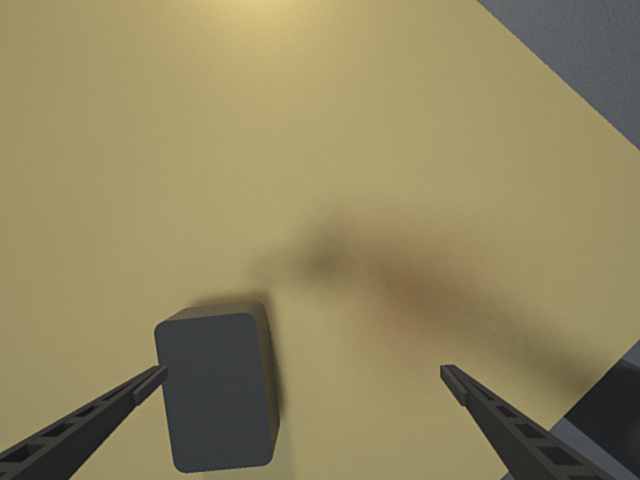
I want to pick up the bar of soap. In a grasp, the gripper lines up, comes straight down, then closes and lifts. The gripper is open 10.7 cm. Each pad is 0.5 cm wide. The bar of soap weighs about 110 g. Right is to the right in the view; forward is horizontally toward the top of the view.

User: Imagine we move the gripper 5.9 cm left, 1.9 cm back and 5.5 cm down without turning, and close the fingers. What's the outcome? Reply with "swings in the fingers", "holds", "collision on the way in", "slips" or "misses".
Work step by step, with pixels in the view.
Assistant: Open fingertips: (120, 355) and (301, 355)
Their height above the table: 2.1 cm
Way in: clear.
The fingers overlap it by 0.5 cm from their tips.
Width at the pads: 5.9 cm
Once gripped, the pads press on it about 5° from head-on.
Weight: about 110 g
Center of mass: (222, 382), 2.0 cm horizontally from the middle of where it's gripped
The pads can hold that.
Answer: holds

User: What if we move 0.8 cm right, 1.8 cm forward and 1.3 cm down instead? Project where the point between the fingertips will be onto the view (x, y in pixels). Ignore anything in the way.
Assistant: (322, 316)

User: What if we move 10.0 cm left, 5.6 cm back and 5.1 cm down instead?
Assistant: (138, 419)

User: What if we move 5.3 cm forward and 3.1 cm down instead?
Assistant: (307, 234)

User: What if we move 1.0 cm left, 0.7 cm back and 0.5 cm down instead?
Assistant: (278, 381)

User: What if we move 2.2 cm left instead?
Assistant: (246, 370)

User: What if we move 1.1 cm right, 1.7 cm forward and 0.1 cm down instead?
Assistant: (330, 328)

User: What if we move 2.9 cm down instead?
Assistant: (307, 342)

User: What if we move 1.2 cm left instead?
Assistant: (271, 371)
